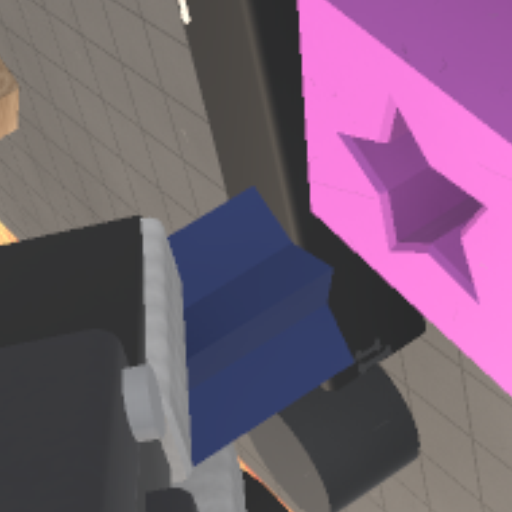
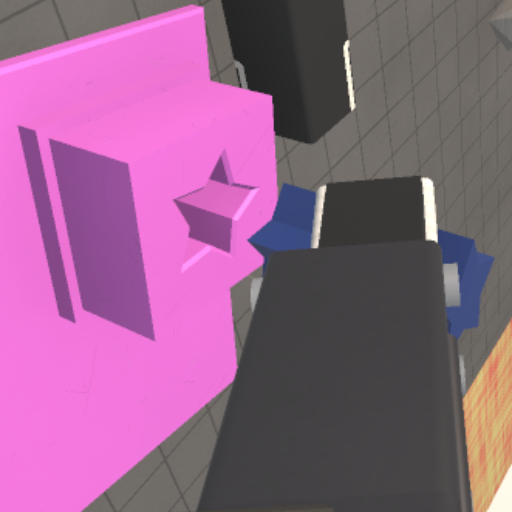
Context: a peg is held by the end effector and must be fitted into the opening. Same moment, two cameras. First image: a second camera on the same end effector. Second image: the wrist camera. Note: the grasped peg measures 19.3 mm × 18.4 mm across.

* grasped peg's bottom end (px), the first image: (292, 276)
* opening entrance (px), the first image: (414, 198)
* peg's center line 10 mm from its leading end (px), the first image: (208, 329)
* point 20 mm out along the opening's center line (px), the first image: (252, 299)
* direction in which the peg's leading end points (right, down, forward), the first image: [0.83, -0.50, 0.26]
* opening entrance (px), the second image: (216, 214)
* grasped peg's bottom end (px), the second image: (283, 236)
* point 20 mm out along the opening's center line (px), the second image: (305, 244)
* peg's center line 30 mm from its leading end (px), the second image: (436, 288)
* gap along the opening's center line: 15.3 mm
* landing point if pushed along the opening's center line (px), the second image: (215, 213)
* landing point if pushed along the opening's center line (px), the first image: (415, 200)
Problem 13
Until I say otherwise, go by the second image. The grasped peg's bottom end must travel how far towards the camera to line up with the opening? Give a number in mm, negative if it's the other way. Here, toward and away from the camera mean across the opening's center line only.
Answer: -0.2
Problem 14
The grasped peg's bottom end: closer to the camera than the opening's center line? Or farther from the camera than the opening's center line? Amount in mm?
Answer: closer, 0.2 mm
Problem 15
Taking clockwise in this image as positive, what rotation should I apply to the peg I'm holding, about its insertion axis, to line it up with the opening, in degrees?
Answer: +13°
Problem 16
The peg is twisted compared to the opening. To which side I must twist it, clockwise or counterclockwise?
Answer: Clockwise
